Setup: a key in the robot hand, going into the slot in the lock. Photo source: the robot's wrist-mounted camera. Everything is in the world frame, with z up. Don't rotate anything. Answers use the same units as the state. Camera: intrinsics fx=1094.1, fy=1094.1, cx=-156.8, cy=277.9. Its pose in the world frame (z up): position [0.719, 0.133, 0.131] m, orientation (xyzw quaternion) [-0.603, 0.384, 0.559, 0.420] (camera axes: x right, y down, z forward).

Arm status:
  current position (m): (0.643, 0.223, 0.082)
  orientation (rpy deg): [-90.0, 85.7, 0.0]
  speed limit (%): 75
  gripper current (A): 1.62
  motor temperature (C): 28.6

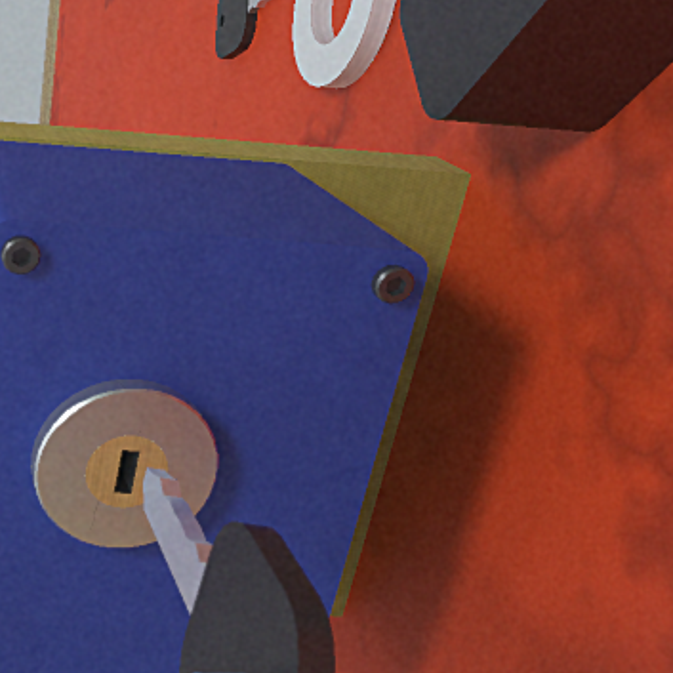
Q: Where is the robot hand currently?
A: (0.643, 0.223, 0.082)
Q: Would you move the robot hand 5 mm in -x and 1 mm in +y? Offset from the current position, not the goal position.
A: (-0.005, 0.001, 0.000)
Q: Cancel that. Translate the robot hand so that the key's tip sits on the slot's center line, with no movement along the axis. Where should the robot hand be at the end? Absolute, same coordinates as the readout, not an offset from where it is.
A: (0.630, 0.223, 0.078)
